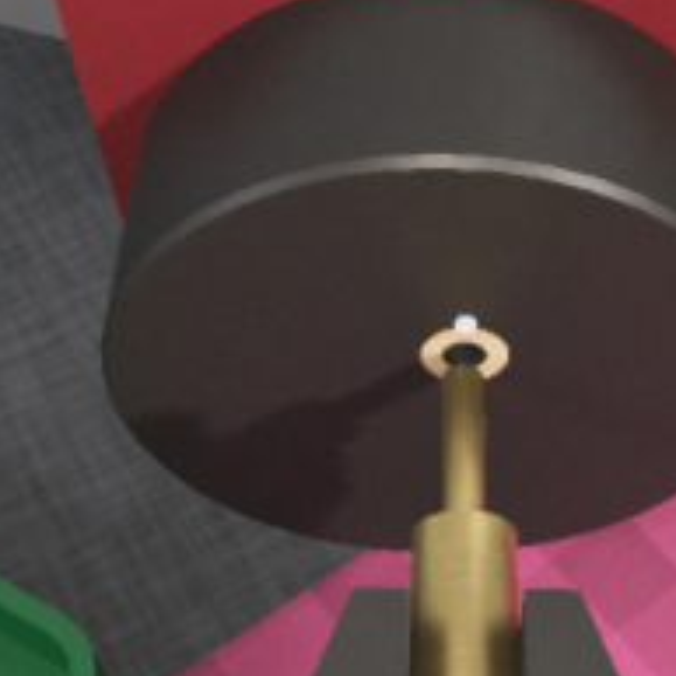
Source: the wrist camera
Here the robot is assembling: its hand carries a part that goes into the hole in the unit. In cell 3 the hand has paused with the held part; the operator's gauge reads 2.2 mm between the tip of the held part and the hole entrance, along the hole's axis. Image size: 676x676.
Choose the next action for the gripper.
It's lined up and straight, so slide it straight in.
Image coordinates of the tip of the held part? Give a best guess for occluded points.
[462, 372]
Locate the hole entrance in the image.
[464, 355]
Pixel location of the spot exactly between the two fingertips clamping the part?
[465, 624]
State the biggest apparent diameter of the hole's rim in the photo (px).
46 px
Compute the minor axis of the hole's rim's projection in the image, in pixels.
28 px
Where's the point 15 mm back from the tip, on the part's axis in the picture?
[463, 506]
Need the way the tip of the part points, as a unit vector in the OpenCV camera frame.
[-0.01, -0.82, 0.57]
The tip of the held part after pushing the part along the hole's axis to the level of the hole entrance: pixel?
[462, 354]
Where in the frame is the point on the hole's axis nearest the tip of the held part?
[464, 373]
